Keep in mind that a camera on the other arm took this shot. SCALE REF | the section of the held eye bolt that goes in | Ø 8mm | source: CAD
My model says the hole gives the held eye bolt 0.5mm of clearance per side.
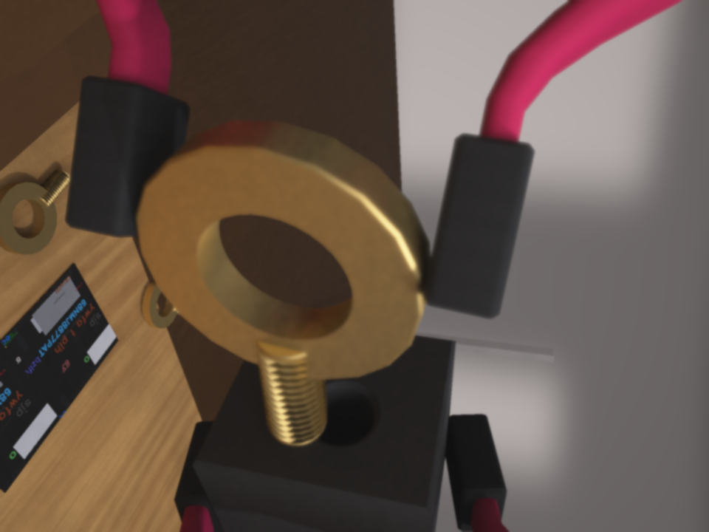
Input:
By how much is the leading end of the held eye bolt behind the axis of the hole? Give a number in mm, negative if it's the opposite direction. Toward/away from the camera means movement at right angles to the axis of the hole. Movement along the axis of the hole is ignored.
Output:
0
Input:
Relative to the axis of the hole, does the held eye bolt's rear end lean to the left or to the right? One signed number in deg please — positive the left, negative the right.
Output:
-4
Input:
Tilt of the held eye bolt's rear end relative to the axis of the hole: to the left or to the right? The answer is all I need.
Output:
Right
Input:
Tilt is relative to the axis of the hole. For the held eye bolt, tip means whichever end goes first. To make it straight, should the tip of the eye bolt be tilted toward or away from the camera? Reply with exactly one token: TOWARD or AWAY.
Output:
TOWARD
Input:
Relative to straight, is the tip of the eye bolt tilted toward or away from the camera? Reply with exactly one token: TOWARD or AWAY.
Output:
AWAY
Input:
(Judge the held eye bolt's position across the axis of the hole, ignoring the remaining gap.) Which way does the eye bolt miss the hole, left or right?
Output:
left
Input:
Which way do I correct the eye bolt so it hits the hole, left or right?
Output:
right
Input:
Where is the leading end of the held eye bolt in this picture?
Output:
(297, 420)
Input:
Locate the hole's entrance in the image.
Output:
(341, 412)
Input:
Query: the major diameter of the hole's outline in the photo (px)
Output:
67
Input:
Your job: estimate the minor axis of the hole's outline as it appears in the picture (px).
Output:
57
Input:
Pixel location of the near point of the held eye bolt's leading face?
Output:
(301, 446)
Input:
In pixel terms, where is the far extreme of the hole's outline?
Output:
(335, 386)
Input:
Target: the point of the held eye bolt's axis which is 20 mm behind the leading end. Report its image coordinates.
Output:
(287, 318)
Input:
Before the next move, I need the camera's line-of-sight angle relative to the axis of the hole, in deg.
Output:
35
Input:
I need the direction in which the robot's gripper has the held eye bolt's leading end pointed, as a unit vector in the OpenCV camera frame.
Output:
[-0.01, 0.74, 0.67]
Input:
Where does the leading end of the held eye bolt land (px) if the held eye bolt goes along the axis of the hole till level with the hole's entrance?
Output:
(298, 422)
